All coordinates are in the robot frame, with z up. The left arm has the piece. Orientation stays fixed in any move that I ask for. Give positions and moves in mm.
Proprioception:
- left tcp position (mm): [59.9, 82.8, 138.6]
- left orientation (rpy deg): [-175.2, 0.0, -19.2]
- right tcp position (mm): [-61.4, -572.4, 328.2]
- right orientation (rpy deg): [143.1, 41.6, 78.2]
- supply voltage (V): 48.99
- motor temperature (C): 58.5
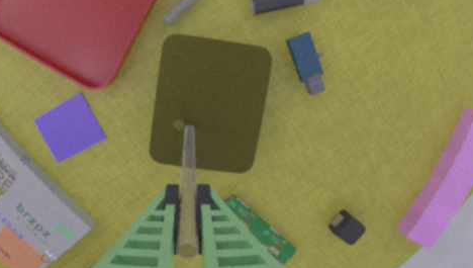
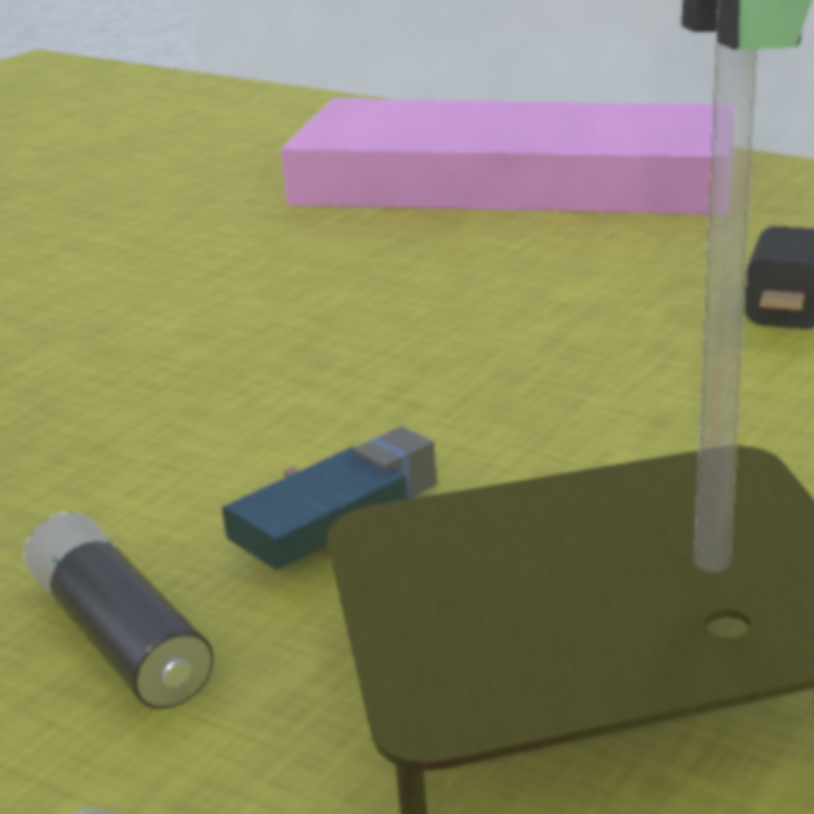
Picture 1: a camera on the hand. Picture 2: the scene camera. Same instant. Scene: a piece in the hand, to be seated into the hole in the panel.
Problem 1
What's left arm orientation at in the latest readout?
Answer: [-175.2, 0.0, -19.2]
